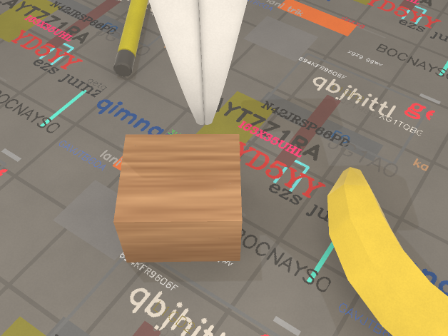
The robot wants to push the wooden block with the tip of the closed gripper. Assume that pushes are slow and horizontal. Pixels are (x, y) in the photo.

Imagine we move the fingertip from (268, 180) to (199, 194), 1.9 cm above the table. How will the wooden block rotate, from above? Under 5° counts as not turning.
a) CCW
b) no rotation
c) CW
b
